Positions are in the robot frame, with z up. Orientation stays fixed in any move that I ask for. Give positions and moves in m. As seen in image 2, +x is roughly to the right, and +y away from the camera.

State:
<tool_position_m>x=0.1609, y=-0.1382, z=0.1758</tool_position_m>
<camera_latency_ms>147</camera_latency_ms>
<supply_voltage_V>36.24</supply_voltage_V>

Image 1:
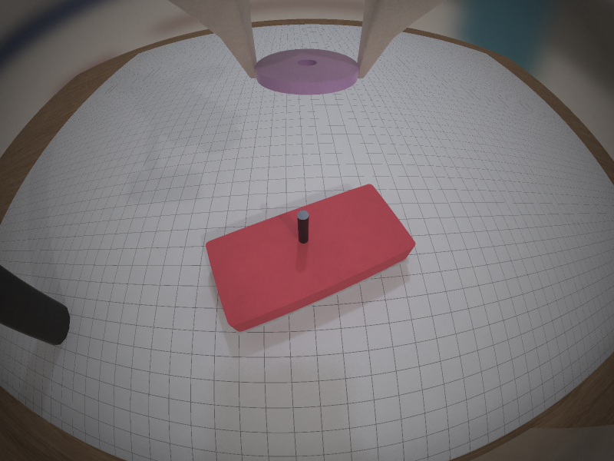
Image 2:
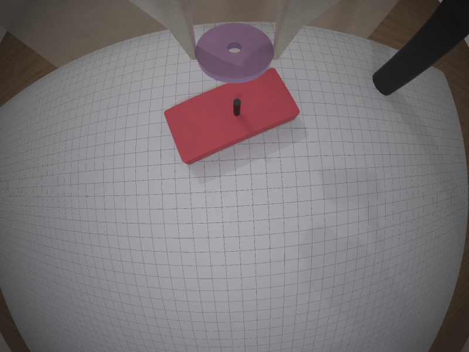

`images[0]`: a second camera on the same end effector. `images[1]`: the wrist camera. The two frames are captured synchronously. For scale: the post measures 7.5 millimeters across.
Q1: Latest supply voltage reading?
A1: 36.24 V

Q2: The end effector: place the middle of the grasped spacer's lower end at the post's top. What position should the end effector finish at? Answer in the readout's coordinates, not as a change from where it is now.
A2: x=0.1643, y=-0.1283, z=0.0875

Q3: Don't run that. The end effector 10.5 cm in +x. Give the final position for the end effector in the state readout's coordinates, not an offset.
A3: x=0.2659, y=-0.1382, z=0.1758
